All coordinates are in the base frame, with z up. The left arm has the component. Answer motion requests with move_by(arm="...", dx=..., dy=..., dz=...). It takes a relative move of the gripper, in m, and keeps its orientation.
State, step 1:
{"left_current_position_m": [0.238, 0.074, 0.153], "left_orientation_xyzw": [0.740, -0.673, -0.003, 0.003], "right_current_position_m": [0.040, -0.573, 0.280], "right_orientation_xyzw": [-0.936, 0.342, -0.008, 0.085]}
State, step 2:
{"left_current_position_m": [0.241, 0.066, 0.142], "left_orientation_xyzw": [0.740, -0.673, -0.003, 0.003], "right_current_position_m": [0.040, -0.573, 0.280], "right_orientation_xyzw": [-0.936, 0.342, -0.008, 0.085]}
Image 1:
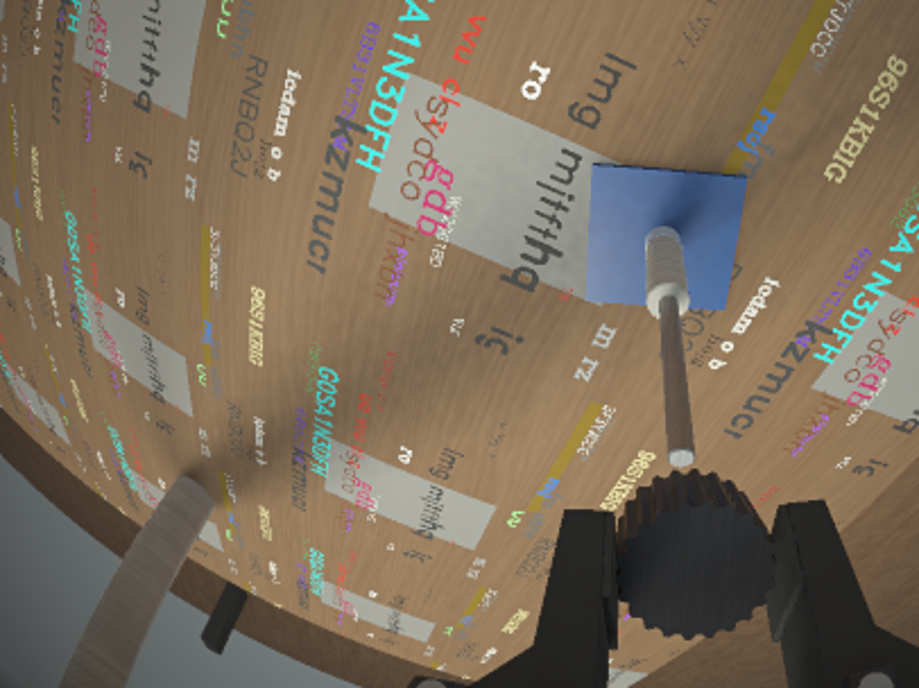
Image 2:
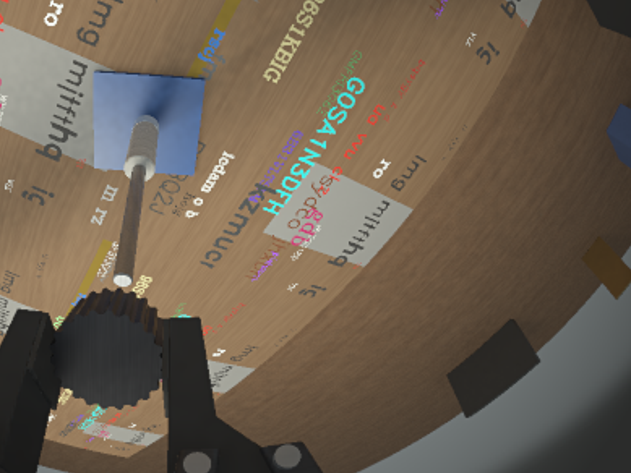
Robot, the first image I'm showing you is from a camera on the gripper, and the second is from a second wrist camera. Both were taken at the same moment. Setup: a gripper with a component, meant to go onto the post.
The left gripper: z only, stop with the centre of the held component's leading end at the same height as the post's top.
move_by(arm="left", dx=0.000, dy=0.000, dz=-0.019)

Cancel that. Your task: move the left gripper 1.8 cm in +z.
move_by(arm="left", dx=0.000, dy=0.000, dz=0.018)

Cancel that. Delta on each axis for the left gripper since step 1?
[0.003, -0.008, -0.011]
